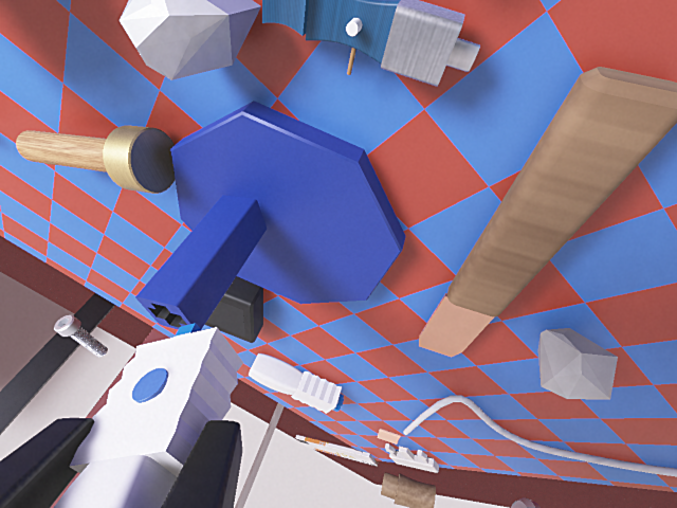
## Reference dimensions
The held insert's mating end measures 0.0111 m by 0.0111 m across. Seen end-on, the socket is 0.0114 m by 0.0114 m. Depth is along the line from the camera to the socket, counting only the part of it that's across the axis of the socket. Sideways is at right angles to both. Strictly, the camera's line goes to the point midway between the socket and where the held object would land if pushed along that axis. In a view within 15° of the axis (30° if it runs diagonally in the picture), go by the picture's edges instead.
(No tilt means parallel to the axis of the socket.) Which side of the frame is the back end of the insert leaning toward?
Right

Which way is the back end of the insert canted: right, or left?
It's canted right.

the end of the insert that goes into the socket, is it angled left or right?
left

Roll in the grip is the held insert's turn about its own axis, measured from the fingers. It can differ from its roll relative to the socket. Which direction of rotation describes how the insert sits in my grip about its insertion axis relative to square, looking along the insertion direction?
Counterclockwise

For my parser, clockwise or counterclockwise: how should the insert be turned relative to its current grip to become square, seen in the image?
clockwise

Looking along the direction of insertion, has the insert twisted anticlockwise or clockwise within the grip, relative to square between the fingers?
anticlockwise

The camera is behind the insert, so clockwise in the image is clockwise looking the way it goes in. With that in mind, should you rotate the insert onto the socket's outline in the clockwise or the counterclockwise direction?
Rotate it in the clockwise direction.

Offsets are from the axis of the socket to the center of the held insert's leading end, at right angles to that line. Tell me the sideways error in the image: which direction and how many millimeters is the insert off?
Right, 10 mm

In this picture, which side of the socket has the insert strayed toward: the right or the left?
It has strayed toward the right.

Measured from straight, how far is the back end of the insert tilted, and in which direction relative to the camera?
20°, toward the camera

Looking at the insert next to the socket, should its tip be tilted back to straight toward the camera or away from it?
Its tip should be tilted back toward the camera.
